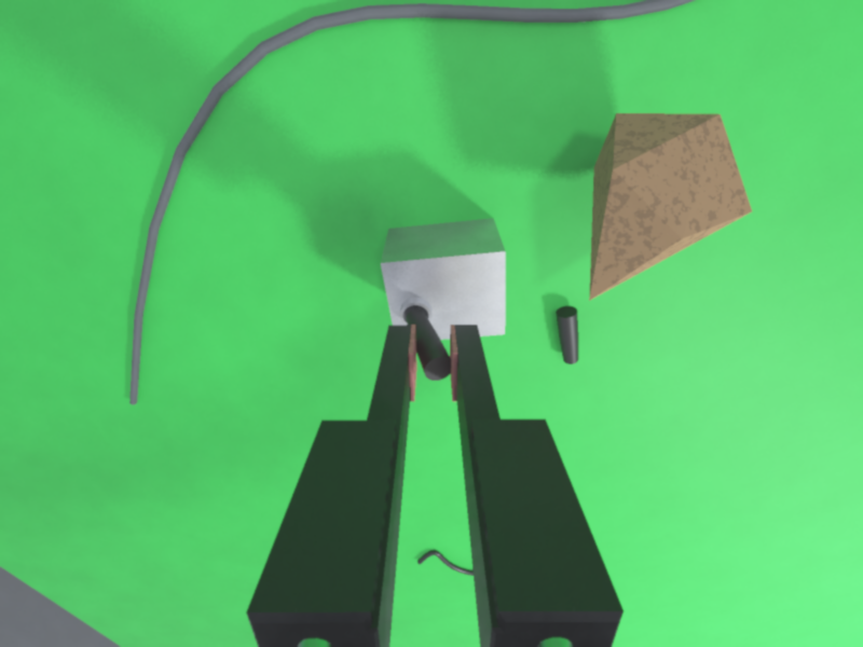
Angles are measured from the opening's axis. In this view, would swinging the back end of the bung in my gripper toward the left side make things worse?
No
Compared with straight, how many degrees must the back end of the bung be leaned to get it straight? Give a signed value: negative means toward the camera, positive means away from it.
+2°
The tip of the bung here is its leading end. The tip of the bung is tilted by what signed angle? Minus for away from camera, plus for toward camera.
-2°
